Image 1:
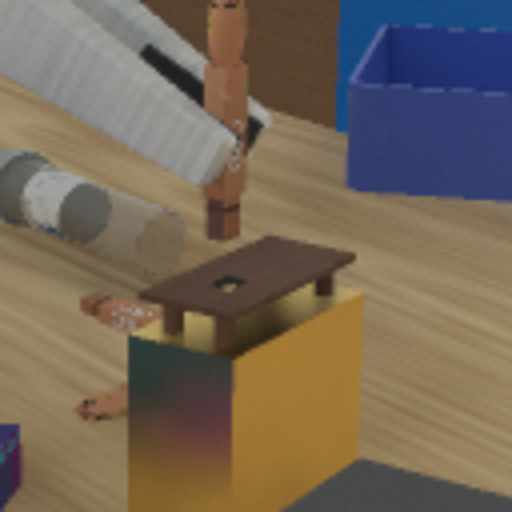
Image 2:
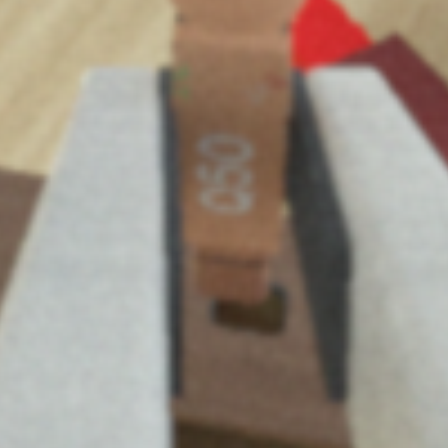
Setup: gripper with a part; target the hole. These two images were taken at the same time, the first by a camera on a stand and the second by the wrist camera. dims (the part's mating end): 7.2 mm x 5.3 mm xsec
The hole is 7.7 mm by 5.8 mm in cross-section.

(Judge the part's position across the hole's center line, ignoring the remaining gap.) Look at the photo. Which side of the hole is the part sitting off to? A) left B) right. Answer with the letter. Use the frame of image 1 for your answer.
A

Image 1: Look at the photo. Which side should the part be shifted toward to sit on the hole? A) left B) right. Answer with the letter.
B

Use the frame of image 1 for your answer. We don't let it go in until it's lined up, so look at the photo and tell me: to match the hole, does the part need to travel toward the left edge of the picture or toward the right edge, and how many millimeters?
Toward the right edge, 1.5 mm

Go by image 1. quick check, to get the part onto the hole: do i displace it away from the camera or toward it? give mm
toward the camera, 3.1 mm

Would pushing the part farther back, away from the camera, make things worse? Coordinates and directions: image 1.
Yes
